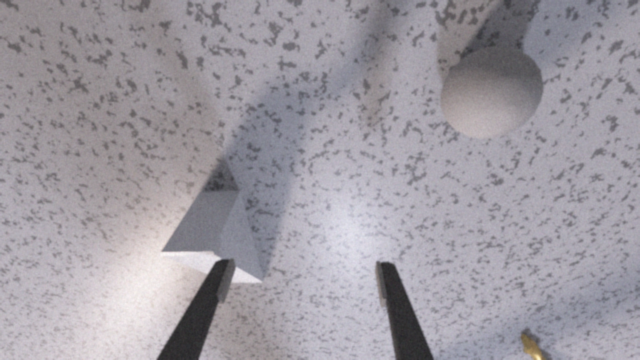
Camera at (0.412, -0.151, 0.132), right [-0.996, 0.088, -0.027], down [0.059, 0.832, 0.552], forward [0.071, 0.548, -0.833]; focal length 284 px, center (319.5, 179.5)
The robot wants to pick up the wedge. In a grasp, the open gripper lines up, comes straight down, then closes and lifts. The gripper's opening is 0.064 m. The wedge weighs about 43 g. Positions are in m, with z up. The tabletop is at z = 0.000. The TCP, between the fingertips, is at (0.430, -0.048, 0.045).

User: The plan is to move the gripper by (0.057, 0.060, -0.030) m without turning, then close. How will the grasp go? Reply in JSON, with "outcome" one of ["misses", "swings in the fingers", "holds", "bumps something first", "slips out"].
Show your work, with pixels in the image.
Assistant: Open fingertips: (188, 290) and (282, 291)
Their height above the table: 0.015 m
Way in: clear.
Between the pads: nothing. They close 0.006 m short of it.
Answer: {"outcome": "misses"}

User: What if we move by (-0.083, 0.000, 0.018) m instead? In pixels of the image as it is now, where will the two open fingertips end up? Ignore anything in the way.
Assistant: (431, 292) and (601, 295)

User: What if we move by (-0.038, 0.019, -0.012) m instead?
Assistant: (321, 265) and (445, 268)
